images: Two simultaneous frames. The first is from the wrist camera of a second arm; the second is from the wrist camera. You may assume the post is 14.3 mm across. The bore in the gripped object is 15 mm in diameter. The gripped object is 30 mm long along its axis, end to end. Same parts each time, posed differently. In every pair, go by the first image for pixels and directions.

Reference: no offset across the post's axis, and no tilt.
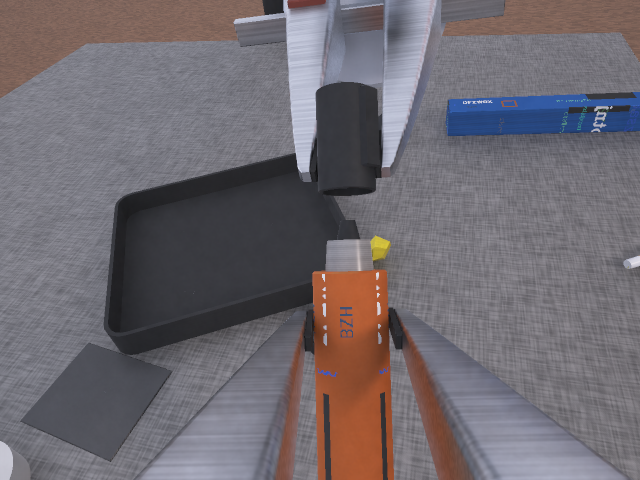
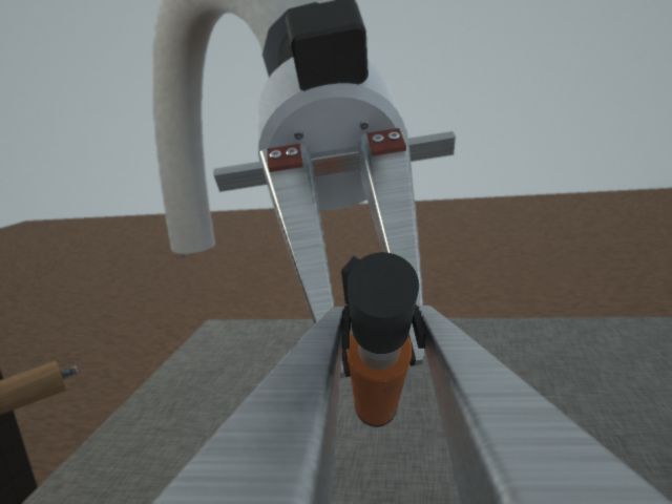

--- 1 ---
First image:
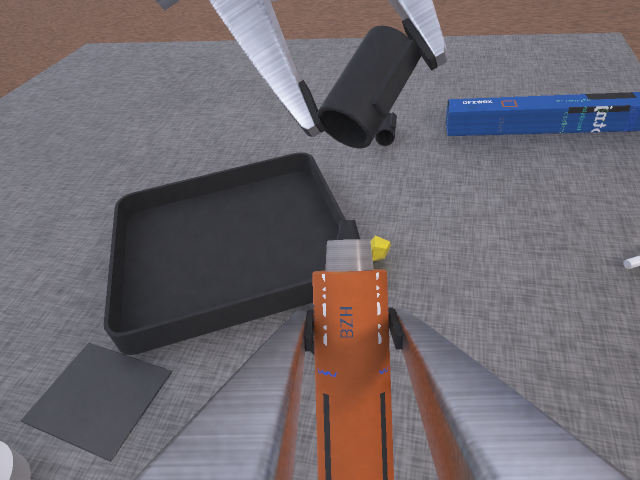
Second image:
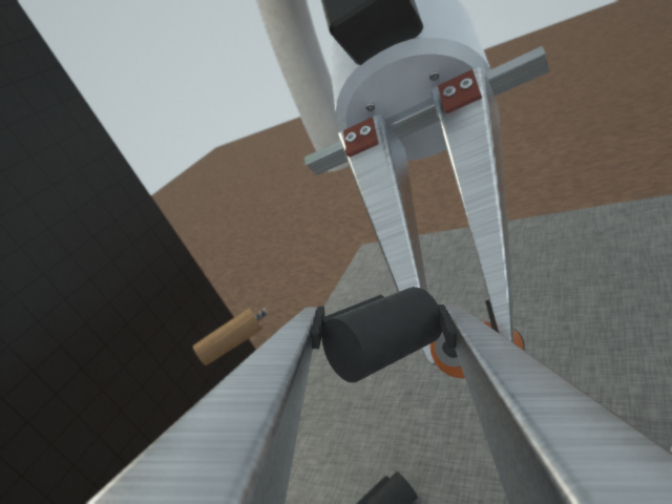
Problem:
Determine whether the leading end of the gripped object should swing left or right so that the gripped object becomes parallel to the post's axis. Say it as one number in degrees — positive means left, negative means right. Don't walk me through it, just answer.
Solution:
-30
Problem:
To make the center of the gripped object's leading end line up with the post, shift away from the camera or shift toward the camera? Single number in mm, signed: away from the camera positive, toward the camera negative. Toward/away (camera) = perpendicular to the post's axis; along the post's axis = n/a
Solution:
9.6
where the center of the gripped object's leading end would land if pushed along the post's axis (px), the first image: (345, 217)

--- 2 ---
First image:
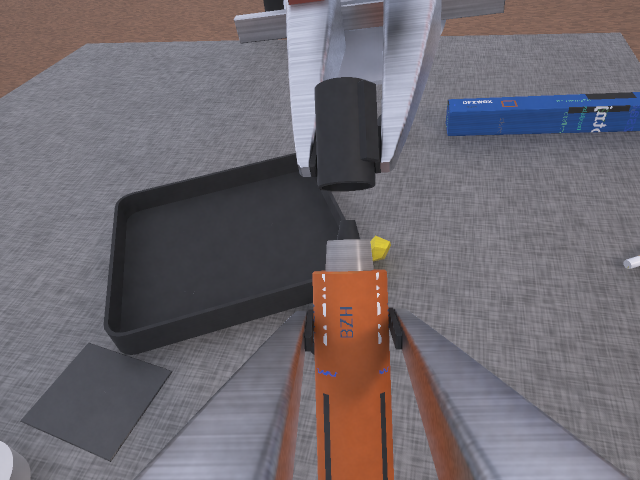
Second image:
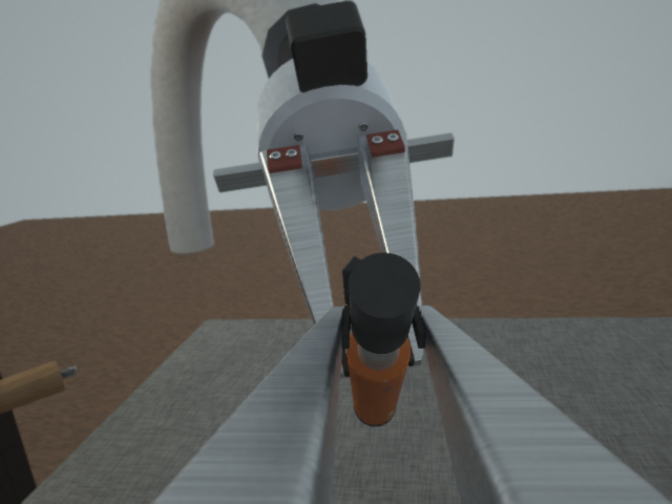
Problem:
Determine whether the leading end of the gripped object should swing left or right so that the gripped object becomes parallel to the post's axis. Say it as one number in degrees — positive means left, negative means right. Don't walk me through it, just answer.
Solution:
1
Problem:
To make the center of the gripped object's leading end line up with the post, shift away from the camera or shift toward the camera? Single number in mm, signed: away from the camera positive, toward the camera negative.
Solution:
-0.2
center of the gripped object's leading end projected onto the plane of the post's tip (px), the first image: (347, 220)

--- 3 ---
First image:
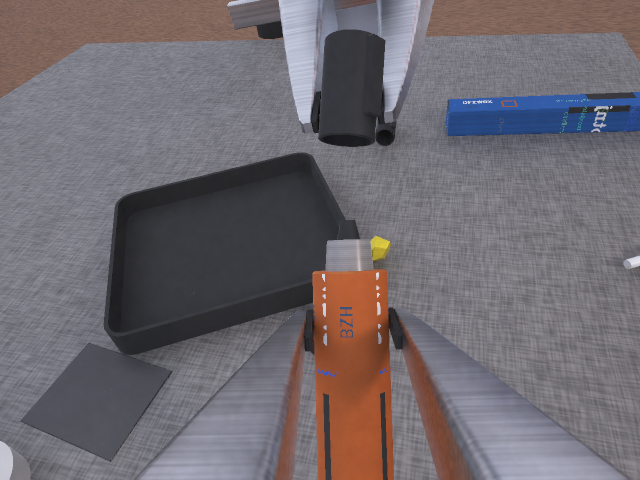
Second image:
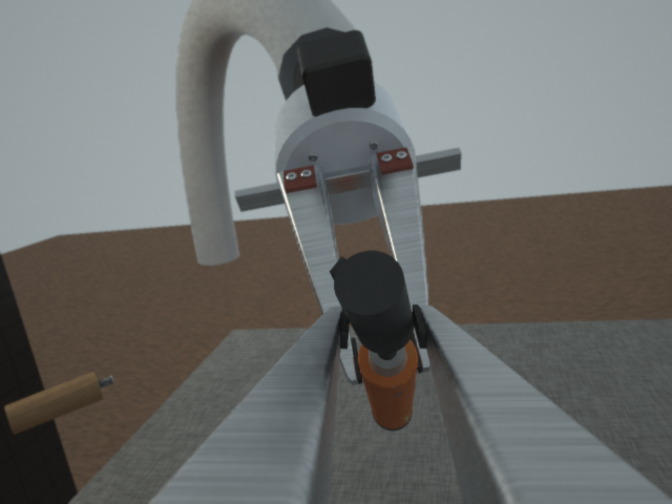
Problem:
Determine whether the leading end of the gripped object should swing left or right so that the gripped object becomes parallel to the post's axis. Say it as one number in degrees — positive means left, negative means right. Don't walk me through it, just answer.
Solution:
-5
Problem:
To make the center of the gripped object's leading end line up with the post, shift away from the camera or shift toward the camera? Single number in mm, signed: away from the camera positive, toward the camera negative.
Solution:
-1.9
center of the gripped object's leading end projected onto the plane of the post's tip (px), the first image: (348, 221)

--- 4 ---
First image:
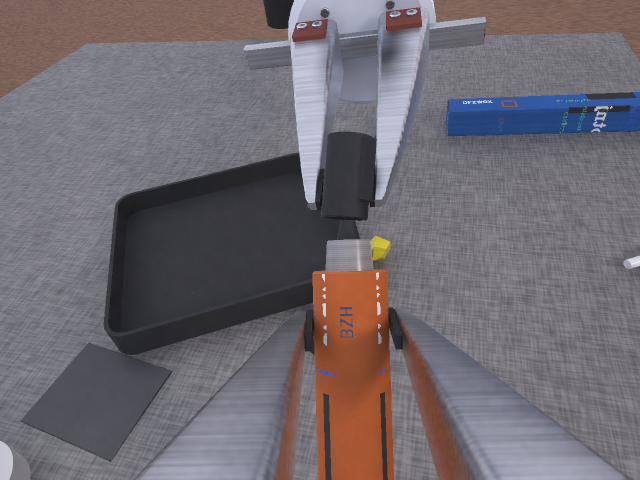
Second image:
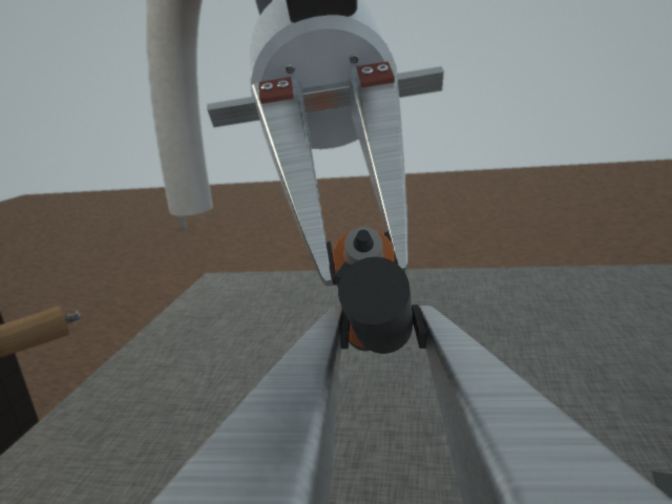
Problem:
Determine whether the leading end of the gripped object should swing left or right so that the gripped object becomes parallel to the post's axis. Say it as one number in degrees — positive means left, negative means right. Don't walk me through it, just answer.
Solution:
-6
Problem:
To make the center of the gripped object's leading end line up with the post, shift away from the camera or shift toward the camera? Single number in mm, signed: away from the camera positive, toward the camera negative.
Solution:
-32.0
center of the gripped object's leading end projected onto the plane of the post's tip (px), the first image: (344, 227)

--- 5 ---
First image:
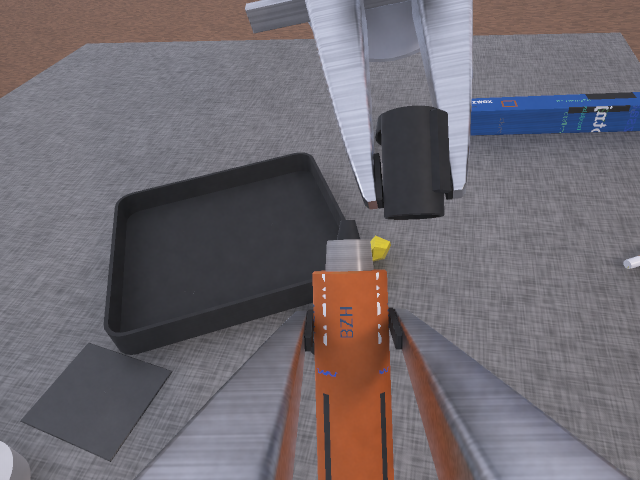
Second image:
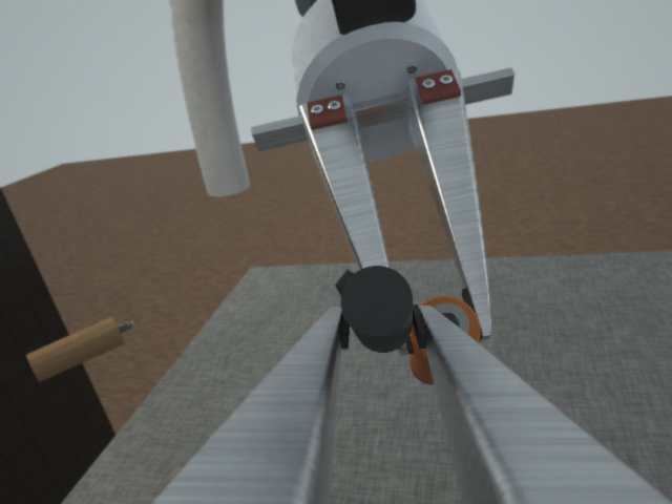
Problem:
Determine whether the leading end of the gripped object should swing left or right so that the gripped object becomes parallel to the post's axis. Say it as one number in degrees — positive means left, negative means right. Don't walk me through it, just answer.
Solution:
0
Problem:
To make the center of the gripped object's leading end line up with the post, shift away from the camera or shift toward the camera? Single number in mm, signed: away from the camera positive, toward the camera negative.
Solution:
0.7
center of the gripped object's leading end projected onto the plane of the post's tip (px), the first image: (414, 217)
